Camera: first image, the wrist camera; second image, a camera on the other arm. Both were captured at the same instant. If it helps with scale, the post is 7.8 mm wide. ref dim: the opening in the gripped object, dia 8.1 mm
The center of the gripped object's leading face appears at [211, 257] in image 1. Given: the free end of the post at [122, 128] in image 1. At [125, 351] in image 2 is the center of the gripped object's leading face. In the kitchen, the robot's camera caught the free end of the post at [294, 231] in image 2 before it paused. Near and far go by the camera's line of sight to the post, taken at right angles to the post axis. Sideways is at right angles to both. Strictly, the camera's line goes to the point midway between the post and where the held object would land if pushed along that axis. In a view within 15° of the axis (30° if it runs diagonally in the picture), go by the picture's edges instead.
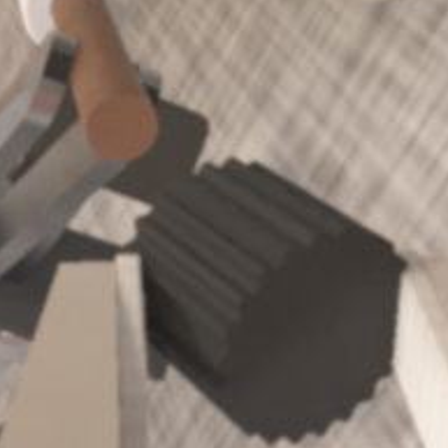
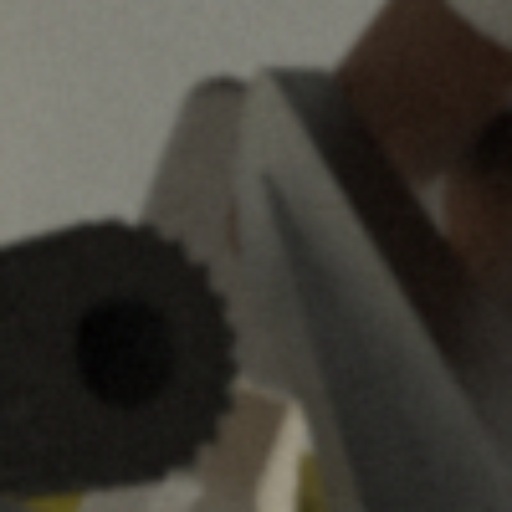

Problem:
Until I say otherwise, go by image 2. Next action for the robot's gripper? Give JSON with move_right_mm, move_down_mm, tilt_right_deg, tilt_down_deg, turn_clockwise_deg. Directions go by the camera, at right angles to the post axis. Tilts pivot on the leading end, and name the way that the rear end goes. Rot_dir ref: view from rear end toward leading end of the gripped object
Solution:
{"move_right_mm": 3.4, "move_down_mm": 1.2, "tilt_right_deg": 19, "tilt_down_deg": 9, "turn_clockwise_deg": 0}
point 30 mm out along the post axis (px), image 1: [170, 258]
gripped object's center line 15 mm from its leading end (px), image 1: [316, 336]
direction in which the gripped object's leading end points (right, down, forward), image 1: [-0.49, -0.36, 0.80]
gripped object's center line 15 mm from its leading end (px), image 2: [16, 373]
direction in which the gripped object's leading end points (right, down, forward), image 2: [0.39, -0.15, -0.91]
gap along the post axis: 29.8 mm
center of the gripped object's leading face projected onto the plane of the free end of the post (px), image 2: [234, 210]
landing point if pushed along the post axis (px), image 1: [155, 128]
